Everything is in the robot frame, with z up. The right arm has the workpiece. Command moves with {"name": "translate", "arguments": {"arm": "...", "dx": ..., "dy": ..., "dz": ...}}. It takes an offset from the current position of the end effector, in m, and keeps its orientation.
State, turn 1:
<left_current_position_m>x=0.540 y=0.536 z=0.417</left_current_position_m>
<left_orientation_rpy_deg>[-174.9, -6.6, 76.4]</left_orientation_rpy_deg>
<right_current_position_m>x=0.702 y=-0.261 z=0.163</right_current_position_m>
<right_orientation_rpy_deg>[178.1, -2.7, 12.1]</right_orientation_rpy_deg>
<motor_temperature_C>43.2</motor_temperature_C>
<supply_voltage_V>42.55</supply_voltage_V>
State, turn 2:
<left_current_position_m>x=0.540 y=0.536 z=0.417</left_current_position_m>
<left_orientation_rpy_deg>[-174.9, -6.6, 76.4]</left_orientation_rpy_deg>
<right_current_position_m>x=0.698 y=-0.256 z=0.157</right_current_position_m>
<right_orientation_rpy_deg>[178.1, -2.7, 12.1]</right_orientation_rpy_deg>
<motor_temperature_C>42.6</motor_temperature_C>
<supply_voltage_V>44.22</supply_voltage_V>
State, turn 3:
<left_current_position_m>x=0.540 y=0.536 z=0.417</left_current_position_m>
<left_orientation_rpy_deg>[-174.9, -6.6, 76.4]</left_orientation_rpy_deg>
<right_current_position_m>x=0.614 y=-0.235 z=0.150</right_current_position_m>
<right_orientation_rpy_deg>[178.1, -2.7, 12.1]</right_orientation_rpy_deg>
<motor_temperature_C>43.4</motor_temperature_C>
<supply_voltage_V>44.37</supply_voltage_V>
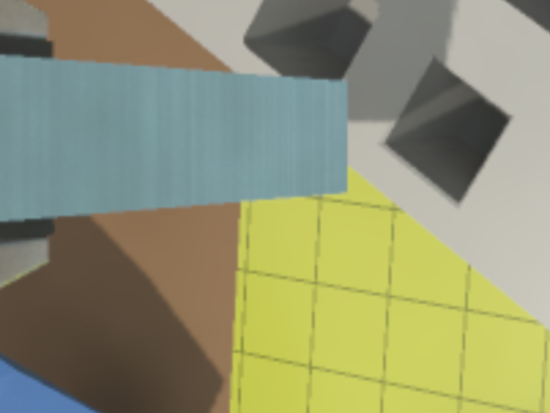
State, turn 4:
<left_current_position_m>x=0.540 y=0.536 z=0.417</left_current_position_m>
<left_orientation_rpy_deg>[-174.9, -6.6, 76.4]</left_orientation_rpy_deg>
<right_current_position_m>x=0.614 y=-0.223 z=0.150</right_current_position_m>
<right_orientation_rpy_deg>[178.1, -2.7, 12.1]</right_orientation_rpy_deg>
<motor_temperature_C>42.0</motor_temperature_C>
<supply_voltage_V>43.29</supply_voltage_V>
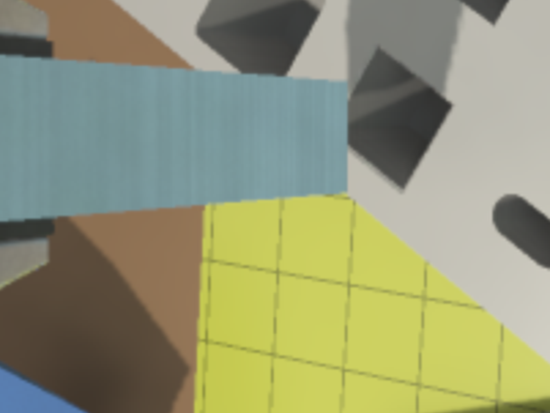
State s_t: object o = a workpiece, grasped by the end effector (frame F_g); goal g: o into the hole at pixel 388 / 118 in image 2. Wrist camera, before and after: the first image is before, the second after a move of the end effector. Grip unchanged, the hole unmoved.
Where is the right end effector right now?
x=0.614 y=-0.223 z=0.150
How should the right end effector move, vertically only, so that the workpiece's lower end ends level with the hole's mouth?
{"name": "translate", "arguments": {"arm": "right", "dx": 0.000, "dy": 0.000, "dz": -0.024}}
